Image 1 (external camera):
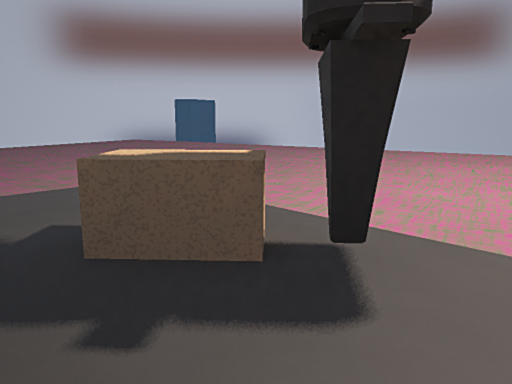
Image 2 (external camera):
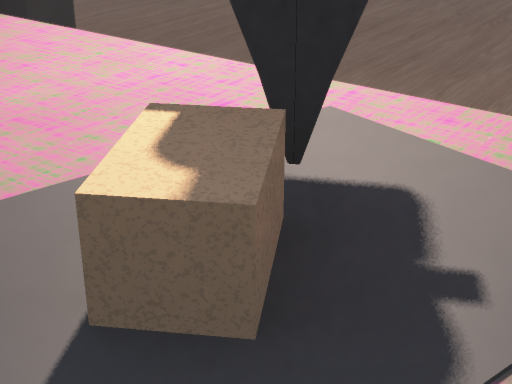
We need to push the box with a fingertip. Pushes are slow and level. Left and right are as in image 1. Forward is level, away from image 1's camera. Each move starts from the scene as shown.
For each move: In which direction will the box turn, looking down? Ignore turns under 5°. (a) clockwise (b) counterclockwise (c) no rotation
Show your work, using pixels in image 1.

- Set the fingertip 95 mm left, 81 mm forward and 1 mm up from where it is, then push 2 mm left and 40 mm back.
Center of mass: [183, 199]
Path: [175, 201] to [159, 216]
Looking along the push, its line passes 16 mm right of the center of mass.
Pushing on the right turns it counterclockwise.
Answer: b

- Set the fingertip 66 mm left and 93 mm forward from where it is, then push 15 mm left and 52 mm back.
Center of mass: [183, 199]
Path: [222, 199] to [187, 218]
Looking along the push, its line passes 2 mm right of the center of mass.
That leaves almost no lever to turn it.
Answer: c

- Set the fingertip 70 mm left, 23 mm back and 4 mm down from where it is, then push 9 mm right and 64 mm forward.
Center of mass: [183, 199]
Path: [188, 269] to [223, 227]
Looking along the push, its line passes 19 mm right of the center of mass.
Pushing on the right turns it counterclockwise.
Answer: b

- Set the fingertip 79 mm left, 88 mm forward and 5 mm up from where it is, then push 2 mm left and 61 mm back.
Center of mass: [183, 199]
Path: [201, 194] to [181, 216]
The line of the push goes through the center of mass.
That leaves almost no lever to turn it.
Answer: c

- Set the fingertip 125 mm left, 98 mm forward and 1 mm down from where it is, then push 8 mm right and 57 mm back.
Center of mass: [183, 199]
Path: [138, 200] to [123, 221]
Looking along the push, its line passes 34 mm right of the center of mass.
Pushing on the right turns it counterclockwise.
Answer: b
